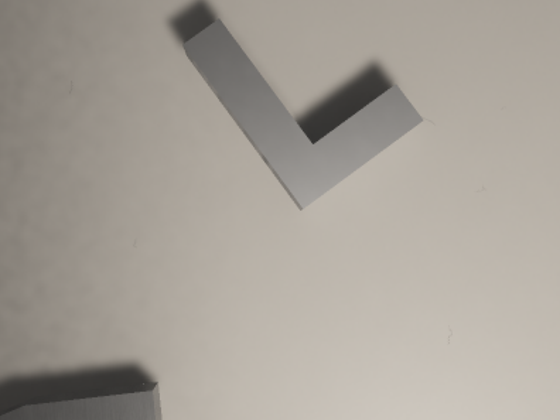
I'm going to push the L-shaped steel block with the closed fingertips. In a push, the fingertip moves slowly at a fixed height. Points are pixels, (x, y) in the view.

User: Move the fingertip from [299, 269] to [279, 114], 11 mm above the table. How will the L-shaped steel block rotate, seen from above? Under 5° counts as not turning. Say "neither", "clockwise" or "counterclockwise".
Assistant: neither
